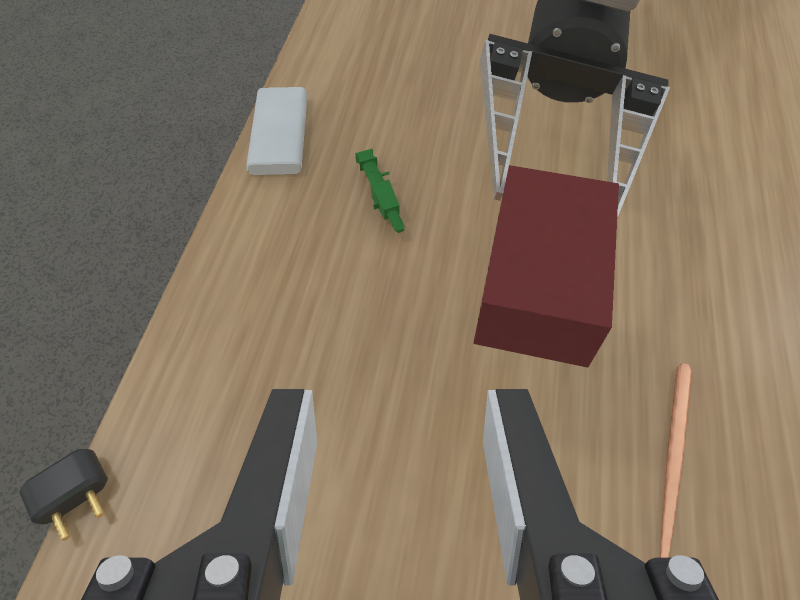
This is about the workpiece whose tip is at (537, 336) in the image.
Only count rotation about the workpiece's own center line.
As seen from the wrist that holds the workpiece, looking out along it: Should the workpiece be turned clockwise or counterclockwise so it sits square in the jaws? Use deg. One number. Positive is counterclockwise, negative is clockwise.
7.3
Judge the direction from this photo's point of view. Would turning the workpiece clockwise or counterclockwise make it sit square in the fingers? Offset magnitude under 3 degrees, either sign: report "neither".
clockwise
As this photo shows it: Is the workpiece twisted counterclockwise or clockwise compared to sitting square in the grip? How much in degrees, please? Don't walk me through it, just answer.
counterclockwise, 7.3 degrees
